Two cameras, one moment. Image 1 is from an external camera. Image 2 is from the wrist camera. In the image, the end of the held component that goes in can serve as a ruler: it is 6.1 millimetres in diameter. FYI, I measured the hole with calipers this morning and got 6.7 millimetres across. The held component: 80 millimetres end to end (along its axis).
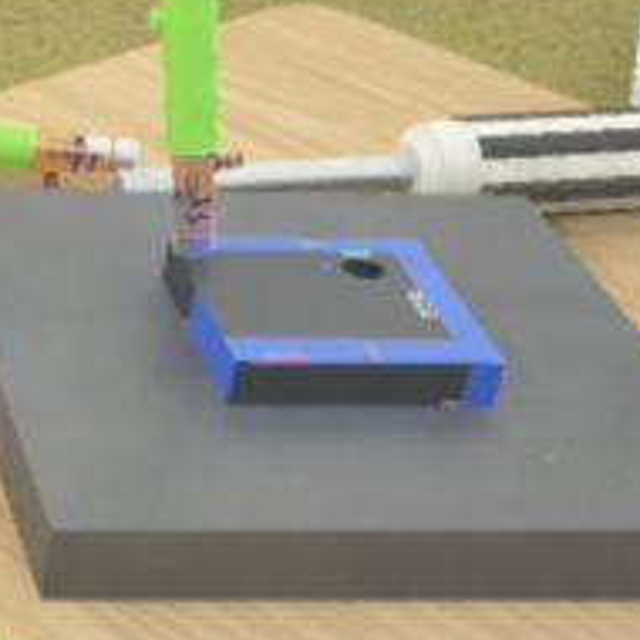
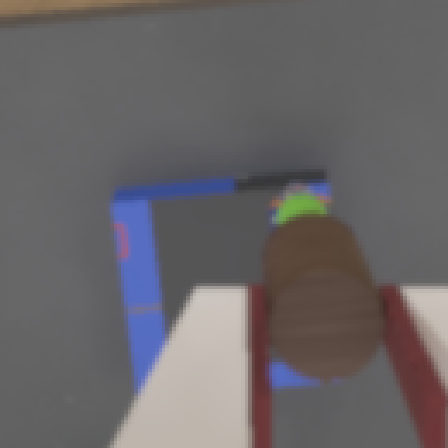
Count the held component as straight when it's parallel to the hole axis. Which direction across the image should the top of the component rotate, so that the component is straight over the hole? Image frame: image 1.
Right

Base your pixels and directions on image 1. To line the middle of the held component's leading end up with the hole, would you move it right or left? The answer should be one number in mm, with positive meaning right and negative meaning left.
25.7

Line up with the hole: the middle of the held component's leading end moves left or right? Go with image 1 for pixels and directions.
right
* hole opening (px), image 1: [363, 268]
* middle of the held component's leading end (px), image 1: [193, 249]
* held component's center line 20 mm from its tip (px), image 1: [191, 132]
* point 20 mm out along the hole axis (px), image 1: [390, 151]
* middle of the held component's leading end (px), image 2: [297, 199]
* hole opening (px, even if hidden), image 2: [284, 329]
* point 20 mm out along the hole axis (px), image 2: [288, 383]
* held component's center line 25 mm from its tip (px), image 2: [304, 227]
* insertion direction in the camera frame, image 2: [0.00, -0.28, 0.96]
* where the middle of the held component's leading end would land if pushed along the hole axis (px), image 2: [297, 198]
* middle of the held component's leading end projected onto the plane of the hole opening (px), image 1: [192, 253]

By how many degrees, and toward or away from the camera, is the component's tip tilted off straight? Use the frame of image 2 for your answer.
10 degrees, away from the camera.

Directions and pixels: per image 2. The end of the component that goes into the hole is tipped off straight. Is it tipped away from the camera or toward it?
away
